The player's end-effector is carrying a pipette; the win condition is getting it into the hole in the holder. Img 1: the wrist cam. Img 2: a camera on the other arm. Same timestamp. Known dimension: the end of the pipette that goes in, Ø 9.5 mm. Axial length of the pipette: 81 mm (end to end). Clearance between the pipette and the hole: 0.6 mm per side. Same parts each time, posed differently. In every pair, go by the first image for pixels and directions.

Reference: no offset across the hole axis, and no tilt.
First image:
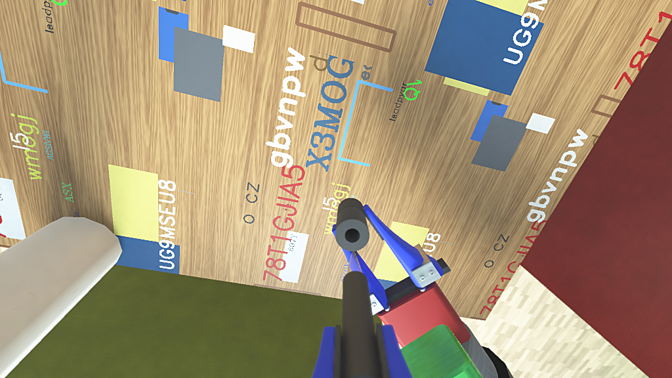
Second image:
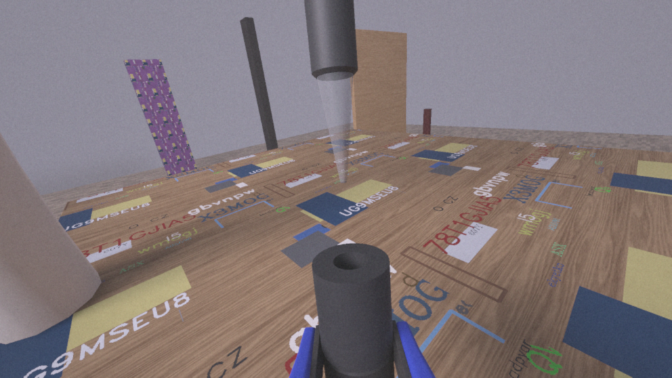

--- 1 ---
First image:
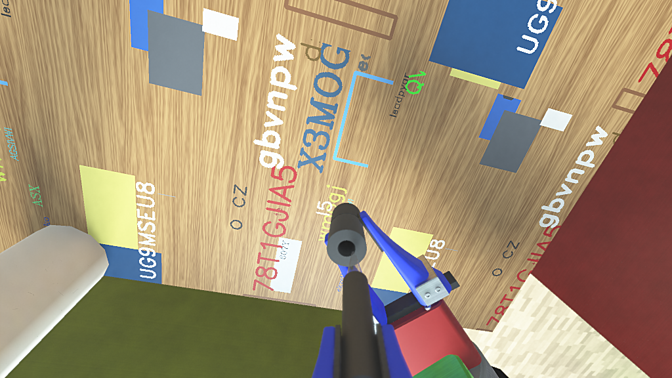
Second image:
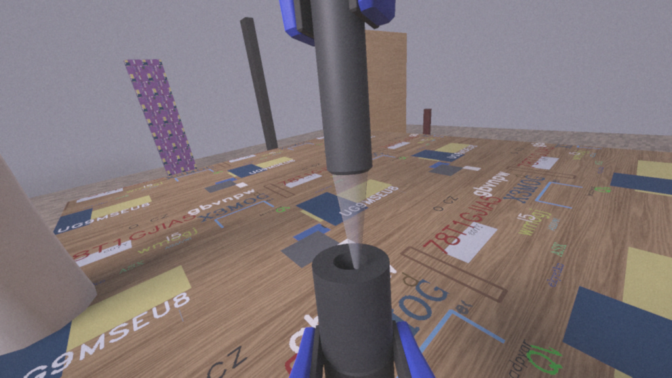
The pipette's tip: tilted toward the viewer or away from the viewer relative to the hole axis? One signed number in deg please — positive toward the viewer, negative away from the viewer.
0
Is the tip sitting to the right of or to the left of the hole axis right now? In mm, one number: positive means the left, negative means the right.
-3.9
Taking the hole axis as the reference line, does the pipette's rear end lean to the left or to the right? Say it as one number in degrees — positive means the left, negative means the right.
0
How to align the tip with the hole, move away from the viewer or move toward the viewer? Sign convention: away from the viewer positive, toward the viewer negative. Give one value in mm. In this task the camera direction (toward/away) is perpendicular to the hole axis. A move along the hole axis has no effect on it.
-2.8

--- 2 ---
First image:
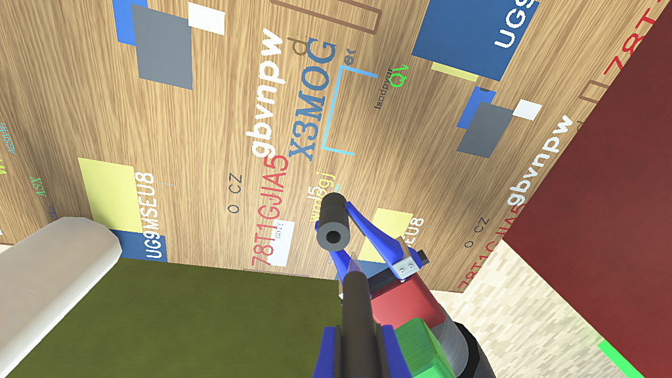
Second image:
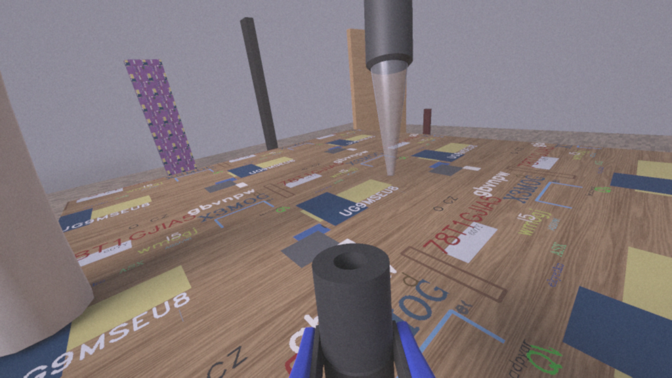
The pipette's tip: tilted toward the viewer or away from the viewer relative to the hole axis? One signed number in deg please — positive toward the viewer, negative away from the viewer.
-7
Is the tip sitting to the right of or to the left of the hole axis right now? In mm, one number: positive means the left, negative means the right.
-12.4
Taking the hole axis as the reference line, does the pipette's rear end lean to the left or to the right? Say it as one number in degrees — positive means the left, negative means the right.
+2
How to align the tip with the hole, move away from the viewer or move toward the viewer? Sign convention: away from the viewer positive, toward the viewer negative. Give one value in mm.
+4.8

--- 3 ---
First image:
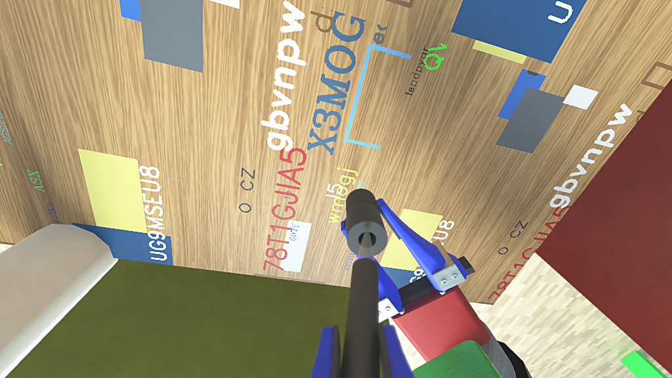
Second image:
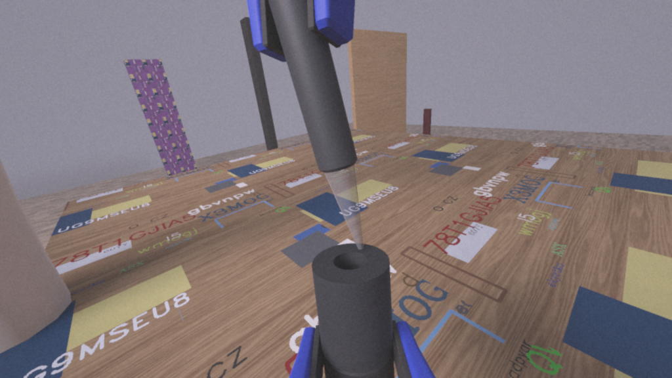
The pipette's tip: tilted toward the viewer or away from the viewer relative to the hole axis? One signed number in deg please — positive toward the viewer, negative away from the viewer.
+7
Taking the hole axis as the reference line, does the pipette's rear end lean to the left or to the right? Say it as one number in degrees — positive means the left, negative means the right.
+8
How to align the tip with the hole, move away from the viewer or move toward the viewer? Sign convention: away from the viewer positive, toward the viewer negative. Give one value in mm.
+7.2
